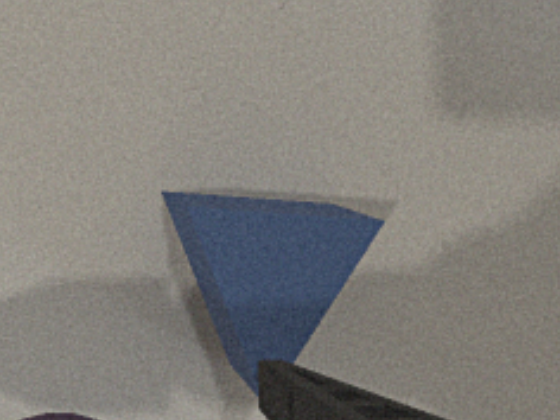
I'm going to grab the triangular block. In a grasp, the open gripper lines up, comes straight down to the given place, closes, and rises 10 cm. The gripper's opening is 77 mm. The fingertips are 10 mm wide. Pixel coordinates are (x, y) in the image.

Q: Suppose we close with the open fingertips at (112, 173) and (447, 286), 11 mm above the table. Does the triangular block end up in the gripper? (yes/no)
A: yes
